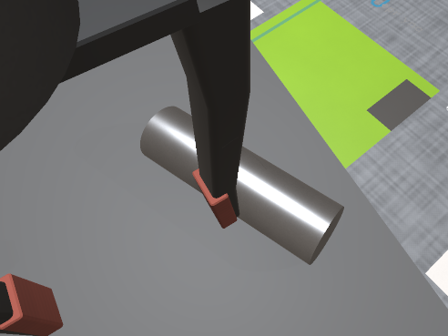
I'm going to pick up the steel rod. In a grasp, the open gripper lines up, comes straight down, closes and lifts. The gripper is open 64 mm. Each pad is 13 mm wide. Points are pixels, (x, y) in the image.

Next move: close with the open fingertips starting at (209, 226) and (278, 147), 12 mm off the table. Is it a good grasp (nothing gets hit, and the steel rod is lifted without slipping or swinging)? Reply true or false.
true
